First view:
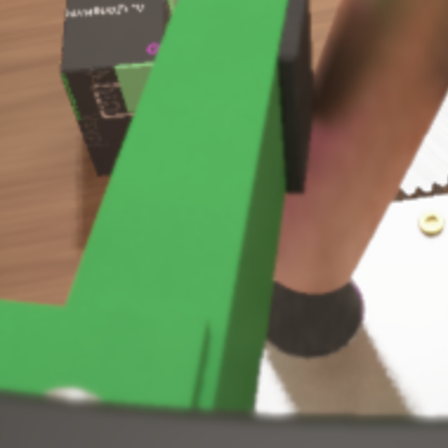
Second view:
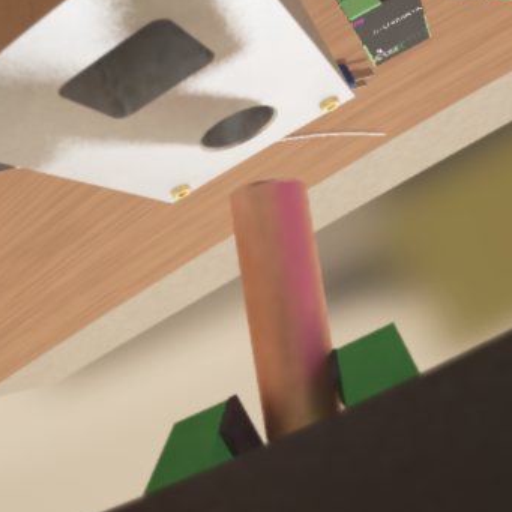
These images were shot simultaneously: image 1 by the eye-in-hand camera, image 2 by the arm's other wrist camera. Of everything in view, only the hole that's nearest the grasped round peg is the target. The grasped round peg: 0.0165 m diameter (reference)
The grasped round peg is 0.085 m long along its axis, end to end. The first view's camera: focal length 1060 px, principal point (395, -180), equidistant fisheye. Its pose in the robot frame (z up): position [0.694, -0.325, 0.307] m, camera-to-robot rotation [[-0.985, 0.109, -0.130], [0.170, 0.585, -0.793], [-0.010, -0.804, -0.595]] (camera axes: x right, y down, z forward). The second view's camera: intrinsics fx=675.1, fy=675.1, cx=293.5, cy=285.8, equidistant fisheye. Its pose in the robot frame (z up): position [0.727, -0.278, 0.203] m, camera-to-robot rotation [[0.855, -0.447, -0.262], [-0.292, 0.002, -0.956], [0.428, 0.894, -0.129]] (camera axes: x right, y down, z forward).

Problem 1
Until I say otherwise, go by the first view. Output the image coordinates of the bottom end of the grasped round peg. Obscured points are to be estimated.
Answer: (306, 250)
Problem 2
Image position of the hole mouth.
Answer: (309, 309)
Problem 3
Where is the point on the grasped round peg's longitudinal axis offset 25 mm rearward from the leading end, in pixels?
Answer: (346, 159)
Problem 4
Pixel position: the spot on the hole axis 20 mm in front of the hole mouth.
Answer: (299, 248)
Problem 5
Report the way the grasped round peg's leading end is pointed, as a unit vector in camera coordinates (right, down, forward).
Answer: [-0.28, 0.79, 0.55]
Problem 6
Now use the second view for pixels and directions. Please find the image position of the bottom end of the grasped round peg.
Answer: (267, 187)
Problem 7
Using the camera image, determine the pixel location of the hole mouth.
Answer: (239, 129)
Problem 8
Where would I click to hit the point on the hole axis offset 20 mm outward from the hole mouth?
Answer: (279, 212)
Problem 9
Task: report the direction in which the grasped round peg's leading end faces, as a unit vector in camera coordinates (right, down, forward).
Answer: [-0.16, -0.99, 0.07]
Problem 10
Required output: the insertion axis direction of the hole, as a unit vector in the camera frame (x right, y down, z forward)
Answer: [-0.43, -0.89, 0.13]
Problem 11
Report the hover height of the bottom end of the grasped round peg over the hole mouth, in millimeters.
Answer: 13
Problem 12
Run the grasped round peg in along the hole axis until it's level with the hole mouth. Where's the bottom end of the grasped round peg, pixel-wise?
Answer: (241, 135)
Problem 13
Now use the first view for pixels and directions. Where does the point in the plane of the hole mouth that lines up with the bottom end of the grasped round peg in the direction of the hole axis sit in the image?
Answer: (312, 289)
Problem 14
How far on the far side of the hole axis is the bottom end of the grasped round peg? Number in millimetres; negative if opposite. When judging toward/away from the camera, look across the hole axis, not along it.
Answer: 4
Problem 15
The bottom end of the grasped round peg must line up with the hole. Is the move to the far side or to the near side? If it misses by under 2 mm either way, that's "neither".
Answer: near side
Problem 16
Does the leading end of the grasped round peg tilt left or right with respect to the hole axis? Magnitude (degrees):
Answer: 17° left
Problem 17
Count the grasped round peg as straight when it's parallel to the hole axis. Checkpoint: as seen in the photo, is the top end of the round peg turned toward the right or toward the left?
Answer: right
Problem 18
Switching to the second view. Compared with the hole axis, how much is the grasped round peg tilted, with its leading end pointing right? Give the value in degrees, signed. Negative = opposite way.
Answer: 17
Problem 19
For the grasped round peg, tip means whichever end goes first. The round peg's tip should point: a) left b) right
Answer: a
